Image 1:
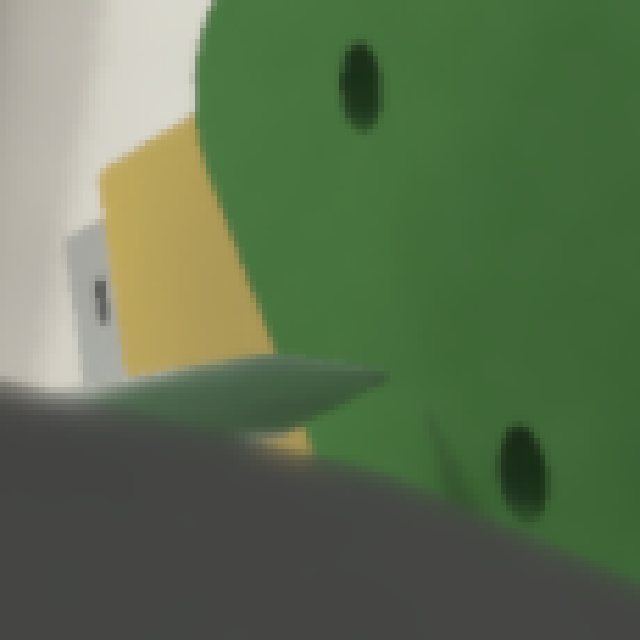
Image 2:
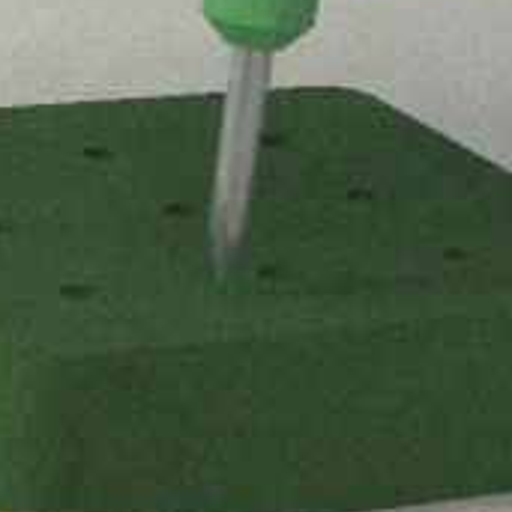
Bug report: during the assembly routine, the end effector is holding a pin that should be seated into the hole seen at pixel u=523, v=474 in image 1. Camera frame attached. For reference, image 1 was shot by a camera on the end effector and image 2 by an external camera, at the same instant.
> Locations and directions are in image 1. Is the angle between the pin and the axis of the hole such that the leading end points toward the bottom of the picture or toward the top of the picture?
up
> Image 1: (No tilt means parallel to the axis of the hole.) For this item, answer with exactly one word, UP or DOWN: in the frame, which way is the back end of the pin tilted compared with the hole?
DOWN
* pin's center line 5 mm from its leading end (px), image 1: x=255, y=398
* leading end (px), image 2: x=220, y=282
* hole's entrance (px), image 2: x=277, y=273
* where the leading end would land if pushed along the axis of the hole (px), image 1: x=414, y=372
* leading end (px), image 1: x=384, y=375
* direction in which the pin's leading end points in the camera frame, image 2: [-0.14, 0.89, 0.42]
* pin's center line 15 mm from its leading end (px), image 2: x=248, y=79
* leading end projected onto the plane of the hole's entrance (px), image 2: x=219, y=296
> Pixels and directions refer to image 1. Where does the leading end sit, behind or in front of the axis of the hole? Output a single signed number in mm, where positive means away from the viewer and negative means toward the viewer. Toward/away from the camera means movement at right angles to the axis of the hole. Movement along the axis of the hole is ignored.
6.8
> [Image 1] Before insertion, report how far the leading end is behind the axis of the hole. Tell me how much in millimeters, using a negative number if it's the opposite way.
6.8
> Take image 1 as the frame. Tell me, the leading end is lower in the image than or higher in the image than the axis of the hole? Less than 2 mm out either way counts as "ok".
higher
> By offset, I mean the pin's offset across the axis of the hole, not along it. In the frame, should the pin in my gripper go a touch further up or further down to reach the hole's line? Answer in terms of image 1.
down
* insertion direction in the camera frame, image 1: [0.98, -0.08, 0.19]
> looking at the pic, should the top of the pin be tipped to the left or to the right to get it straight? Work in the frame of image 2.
left
